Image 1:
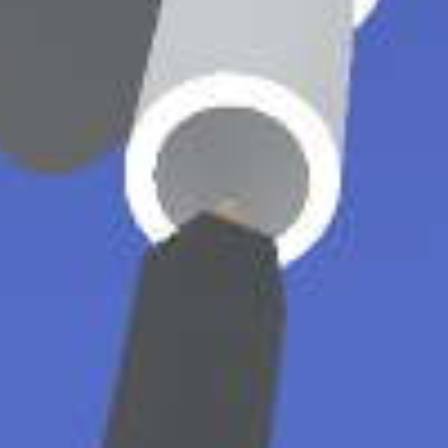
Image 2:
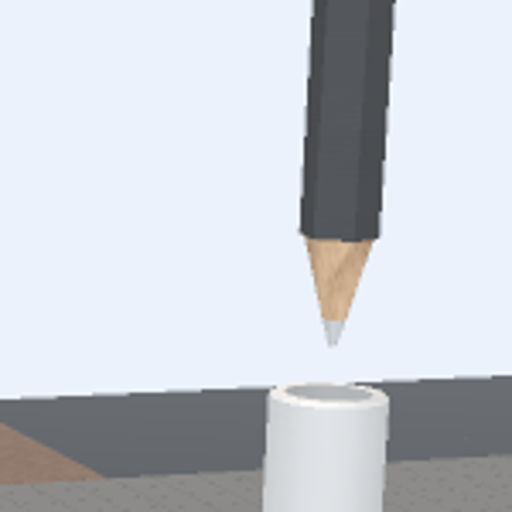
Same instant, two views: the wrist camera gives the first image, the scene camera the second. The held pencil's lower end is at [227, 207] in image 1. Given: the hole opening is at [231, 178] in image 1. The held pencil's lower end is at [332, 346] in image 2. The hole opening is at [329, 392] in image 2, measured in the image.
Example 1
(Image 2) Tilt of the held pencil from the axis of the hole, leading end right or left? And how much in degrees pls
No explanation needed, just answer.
0 degrees
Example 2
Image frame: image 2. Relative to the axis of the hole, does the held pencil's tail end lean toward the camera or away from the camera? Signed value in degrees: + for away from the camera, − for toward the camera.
0
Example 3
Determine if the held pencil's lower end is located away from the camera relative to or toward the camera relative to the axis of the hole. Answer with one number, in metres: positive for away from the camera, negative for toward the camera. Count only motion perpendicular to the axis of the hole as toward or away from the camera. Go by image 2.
0.0000
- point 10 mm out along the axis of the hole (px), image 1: [221, 243]
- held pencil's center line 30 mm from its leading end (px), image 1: [191, 429]
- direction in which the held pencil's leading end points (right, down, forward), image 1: [0.00, -0.36, 0.93]
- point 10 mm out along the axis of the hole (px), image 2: [335, 293]
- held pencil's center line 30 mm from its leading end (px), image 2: [351, 37]
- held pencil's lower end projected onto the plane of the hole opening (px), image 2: [329, 392]
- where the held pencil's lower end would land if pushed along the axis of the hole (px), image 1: [231, 178]
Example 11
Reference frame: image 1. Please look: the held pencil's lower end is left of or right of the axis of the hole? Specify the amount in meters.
0.0000 m
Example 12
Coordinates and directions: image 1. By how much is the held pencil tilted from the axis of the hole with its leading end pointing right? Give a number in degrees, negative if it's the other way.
0
